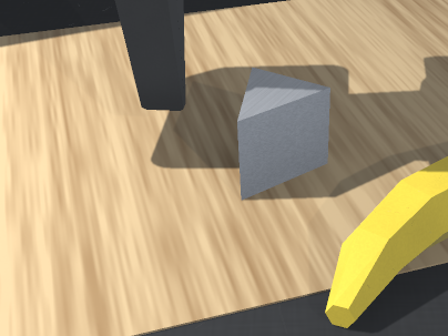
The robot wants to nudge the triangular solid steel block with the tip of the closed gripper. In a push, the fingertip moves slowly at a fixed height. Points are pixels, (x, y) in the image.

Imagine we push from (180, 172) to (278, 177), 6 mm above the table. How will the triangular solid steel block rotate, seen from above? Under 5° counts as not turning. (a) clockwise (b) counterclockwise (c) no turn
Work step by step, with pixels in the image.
In the image, it goes mostly right.
The center of mass is at (274, 130). Projected to the push's height, it's at (274, 155).
The push's line passes below the center of mass.
Pushing right, below the center of mass, turns it counterclockwise.
Answer: b
